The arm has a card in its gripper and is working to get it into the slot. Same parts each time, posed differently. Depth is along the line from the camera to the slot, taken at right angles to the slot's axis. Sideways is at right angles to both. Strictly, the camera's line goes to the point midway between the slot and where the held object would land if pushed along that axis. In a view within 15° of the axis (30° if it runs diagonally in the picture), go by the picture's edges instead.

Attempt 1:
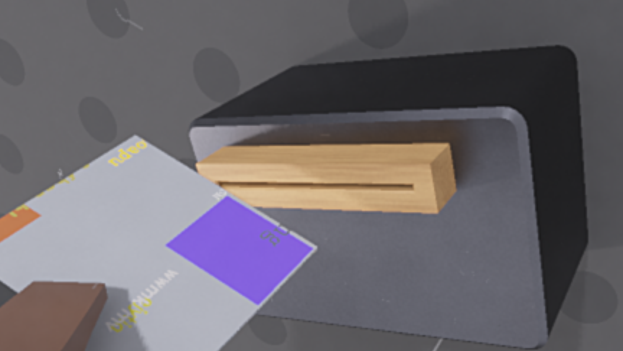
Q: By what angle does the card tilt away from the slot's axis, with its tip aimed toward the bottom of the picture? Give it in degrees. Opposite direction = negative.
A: -2

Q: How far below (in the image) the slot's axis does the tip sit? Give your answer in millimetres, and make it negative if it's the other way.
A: -11

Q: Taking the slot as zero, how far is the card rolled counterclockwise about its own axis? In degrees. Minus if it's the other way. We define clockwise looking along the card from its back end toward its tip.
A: -31

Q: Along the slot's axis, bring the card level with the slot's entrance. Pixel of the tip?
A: (241, 177)

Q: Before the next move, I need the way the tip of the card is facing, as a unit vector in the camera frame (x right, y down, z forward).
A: [0.48, -0.54, 0.69]

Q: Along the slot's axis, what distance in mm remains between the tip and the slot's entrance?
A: 7 mm

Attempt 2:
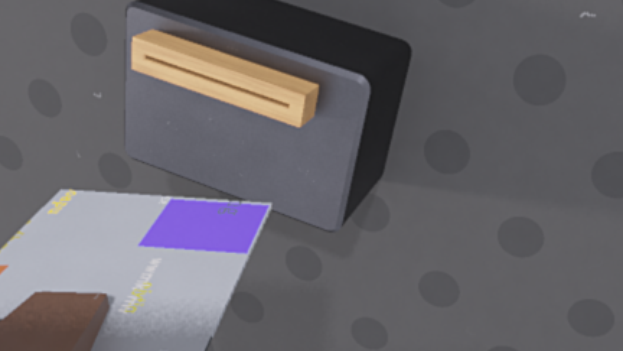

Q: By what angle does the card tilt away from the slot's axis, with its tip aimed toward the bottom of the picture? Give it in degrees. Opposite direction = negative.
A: -10

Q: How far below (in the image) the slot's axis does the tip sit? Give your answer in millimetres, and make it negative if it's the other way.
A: 20

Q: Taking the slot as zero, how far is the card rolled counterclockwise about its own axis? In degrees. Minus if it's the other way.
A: 11

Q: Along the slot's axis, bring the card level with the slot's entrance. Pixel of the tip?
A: (284, 110)

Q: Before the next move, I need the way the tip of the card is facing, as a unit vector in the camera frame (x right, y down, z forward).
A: [0.10, -0.53, 0.84]

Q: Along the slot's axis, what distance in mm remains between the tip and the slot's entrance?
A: 69 mm

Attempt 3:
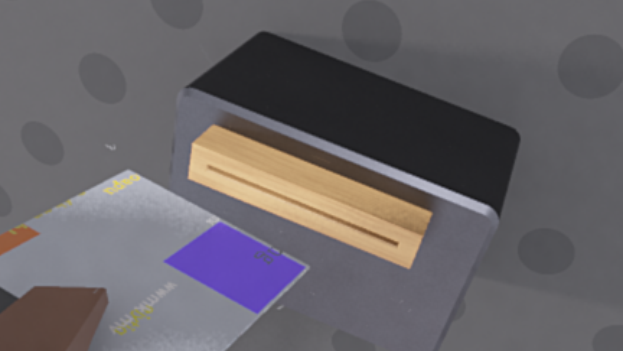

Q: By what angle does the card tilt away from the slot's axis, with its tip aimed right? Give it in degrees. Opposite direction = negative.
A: 10

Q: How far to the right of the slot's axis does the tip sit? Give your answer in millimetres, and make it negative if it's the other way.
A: -15

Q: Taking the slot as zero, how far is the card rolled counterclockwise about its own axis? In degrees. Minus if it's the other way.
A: 1

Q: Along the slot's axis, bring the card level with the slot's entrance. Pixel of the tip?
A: (244, 185)

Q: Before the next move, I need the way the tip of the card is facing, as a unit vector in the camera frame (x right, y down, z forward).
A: [0.40, -0.42, 0.81]

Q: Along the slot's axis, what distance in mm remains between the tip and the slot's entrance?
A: 16 mm
